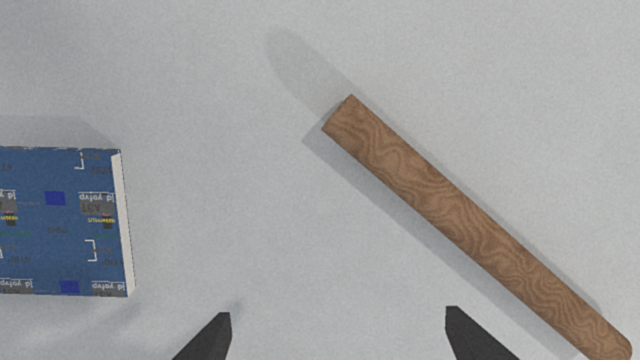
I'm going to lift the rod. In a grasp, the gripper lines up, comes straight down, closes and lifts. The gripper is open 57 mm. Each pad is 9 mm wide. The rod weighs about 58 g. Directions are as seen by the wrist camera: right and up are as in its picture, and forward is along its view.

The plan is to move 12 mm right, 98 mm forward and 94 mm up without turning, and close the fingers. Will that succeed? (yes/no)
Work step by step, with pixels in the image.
Open fingertips: (297, 71) and (409, 66)
Their height above the table: 3 mm
Way in: clear.
Between the pads: nothing. They close 8 mm to the side of it.
Answer: no

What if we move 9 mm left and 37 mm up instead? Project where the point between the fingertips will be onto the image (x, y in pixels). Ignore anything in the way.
(305, 182)

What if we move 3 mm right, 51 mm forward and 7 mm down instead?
(338, 294)

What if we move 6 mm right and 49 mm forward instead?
(346, 276)
